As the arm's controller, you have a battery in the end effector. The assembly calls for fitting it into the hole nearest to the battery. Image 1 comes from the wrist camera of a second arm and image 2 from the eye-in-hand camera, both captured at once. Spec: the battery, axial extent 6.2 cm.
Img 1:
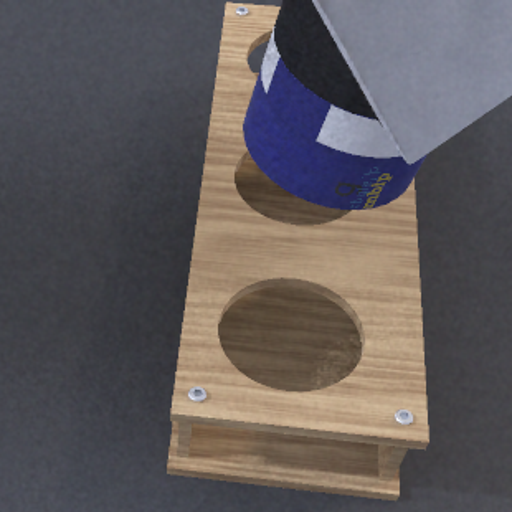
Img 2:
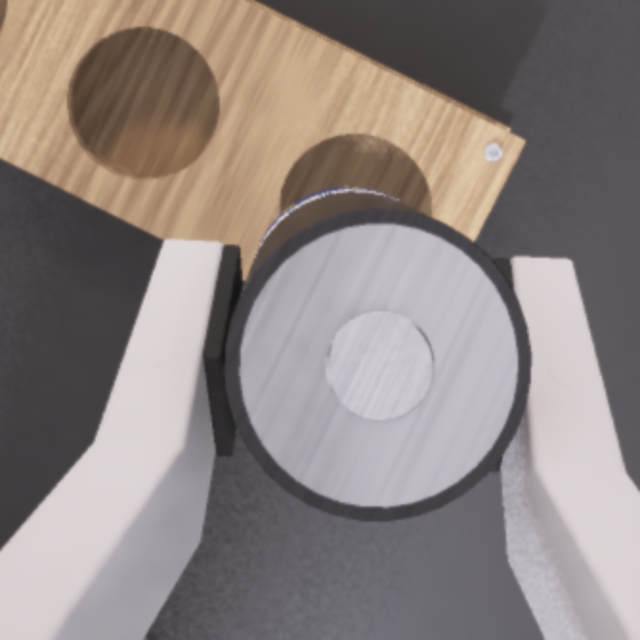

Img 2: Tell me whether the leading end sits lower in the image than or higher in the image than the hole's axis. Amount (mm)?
Lower, 2 mm
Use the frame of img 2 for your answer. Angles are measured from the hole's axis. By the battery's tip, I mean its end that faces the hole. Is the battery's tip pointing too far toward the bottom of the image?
Yes
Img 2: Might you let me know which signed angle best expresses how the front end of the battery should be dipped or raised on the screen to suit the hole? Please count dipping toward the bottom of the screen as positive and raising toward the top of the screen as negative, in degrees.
-8°
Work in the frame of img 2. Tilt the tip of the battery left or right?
Right
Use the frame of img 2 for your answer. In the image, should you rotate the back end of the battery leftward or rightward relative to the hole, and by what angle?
Leftward, 5°
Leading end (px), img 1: (328, 145)
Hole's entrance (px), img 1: (291, 332)
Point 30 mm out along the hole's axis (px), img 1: (313, 240)
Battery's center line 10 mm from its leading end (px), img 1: (348, 100)
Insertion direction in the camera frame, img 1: [0.00, 0.53, 0.85]
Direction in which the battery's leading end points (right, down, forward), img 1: [-0.15, 0.49, 0.86]
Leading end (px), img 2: (347, 283)
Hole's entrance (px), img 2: (355, 210)
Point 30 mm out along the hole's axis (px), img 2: (352, 240)
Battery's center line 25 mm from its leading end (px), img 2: (357, 307)
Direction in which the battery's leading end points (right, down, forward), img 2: [-0.05, 0.06, 1.00]
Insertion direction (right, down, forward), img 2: [0.04, -0.07, 1.00]
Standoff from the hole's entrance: 55 mm
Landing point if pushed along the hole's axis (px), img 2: (354, 217)
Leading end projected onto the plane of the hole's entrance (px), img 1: (284, 333)
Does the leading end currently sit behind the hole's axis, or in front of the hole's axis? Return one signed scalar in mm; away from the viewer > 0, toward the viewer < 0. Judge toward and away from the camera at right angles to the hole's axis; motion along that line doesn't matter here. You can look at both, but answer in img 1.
-1
